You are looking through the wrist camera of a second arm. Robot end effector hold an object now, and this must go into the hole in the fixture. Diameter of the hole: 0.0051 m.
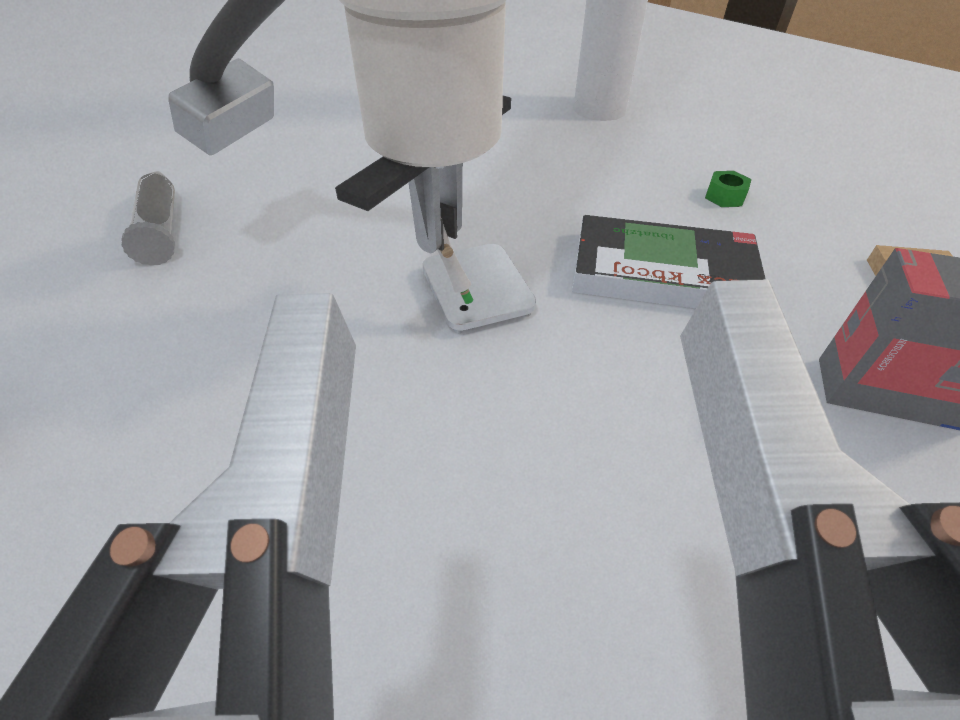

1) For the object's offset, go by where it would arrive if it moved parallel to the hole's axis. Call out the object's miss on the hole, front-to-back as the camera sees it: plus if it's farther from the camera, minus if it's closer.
-3 mm

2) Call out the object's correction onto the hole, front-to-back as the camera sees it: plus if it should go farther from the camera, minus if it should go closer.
+3 mm

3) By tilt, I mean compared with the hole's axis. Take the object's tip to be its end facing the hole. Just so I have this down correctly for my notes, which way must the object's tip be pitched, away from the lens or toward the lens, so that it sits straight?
Away

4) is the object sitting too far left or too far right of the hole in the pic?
too far right

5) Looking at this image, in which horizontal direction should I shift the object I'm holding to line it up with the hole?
To the left.

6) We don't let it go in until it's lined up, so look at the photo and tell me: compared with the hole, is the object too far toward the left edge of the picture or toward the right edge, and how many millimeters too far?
Toward the right edge, 3 mm

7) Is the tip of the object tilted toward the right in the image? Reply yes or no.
yes

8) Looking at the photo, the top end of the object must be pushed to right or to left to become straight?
right
